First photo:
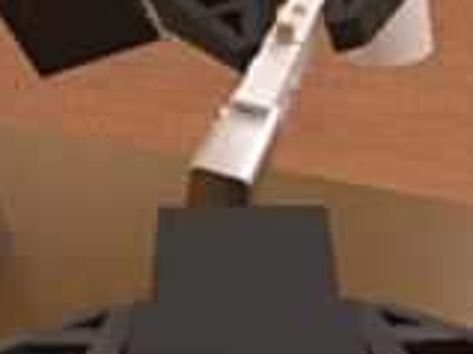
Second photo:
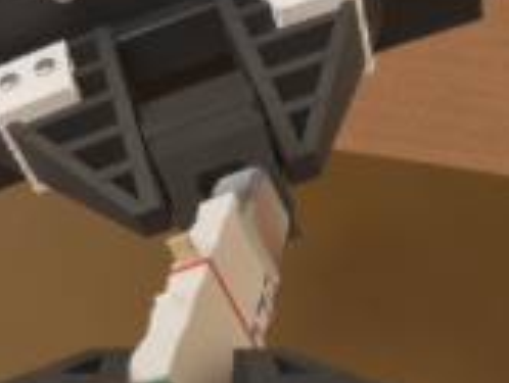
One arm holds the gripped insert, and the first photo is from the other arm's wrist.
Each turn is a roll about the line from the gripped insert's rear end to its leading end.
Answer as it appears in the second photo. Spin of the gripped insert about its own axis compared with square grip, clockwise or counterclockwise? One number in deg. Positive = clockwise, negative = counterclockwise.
-28

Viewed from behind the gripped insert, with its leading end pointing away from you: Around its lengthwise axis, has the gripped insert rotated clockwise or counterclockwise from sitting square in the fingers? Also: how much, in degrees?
counterclockwise, 28 deg

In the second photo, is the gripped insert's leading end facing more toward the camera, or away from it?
away
